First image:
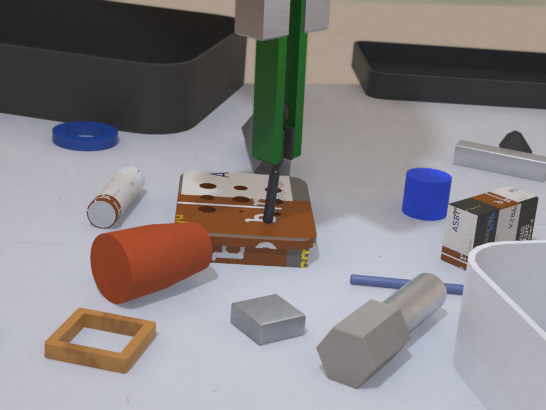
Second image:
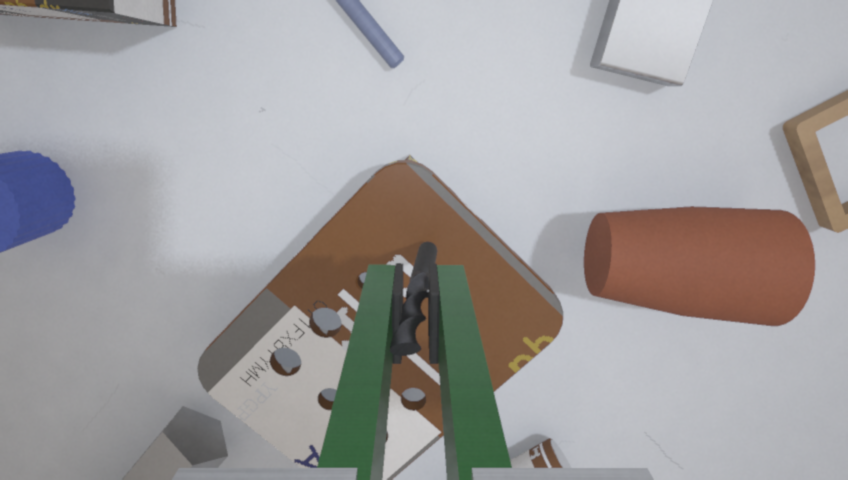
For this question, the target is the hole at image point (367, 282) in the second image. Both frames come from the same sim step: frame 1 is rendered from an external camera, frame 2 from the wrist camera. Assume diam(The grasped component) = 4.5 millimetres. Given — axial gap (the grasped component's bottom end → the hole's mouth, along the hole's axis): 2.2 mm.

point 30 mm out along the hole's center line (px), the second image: [348, 336]
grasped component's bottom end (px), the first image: [267, 222]
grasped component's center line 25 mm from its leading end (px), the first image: [275, 168]
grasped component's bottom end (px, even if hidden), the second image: [428, 250]

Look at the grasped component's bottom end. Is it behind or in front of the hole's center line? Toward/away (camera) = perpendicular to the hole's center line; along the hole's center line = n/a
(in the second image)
in front

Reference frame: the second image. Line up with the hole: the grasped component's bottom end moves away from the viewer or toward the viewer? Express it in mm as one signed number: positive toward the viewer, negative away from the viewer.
-12

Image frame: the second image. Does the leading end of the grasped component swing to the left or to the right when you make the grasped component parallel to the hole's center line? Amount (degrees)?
3° left

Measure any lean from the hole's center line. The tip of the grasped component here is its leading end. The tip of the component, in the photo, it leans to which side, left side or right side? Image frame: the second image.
right
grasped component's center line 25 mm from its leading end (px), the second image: [420, 283]

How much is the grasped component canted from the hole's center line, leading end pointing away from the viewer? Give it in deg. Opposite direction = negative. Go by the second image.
1

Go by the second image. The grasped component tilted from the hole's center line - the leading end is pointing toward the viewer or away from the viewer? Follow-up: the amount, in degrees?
1° away
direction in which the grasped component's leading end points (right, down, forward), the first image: [-0.14, 0.93, 0.34]
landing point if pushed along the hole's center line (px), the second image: [428, 247]
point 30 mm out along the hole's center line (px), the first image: [281, 150]
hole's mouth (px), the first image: [275, 213]
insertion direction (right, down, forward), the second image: [0.01, -0.27, 0.96]
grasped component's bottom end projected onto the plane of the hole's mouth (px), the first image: [267, 226]
